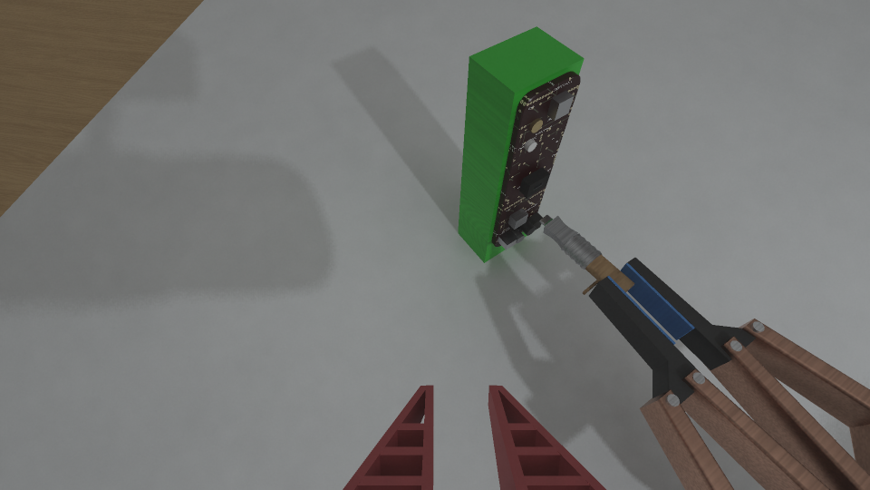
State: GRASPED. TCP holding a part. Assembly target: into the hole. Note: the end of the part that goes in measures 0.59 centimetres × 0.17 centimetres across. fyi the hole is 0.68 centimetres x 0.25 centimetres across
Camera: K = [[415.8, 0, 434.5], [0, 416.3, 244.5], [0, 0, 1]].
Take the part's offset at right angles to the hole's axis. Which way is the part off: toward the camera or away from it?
Toward the camera, 6.6 mm.
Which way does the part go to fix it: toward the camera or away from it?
Away from the camera, 6.6 mm.
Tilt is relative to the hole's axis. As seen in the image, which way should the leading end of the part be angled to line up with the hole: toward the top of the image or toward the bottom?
top
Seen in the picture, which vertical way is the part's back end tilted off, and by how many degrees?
Up, 2.4°
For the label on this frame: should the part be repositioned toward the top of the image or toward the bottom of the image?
Top
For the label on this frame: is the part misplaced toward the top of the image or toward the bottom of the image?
Bottom
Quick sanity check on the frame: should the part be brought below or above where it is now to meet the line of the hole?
Above
